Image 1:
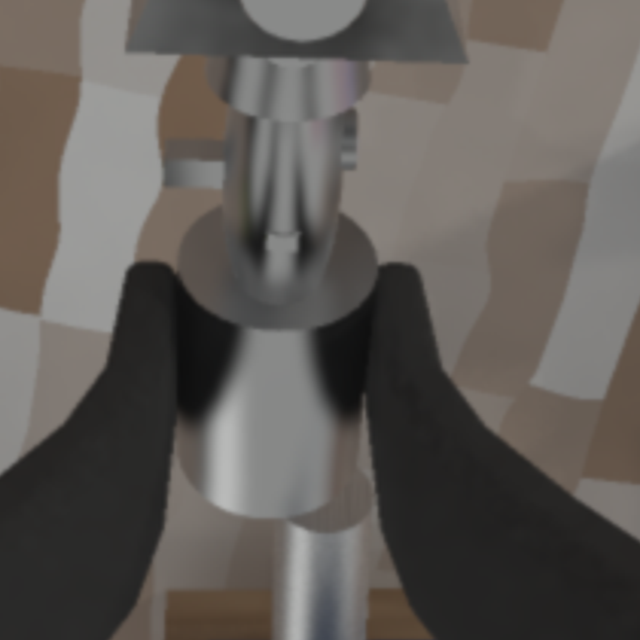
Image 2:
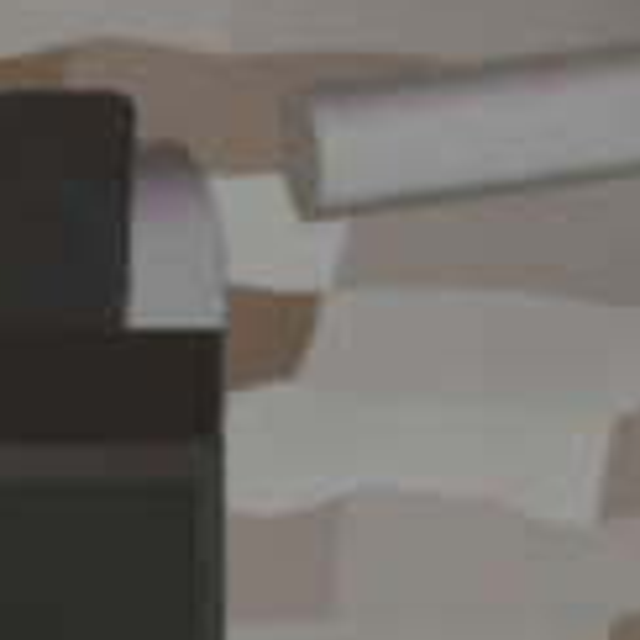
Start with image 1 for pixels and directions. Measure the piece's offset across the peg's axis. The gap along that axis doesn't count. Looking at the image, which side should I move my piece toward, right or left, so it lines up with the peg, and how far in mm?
Right, 5 mm
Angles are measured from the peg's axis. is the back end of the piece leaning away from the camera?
no
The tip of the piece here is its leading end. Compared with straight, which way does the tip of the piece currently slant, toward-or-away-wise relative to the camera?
Away from the camera
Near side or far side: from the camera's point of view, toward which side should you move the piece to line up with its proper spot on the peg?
Far side
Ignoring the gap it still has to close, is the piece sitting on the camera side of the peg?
Yes
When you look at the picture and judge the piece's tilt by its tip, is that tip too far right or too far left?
The tip is too far left.
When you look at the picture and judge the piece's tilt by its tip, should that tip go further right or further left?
The tip should go further right.
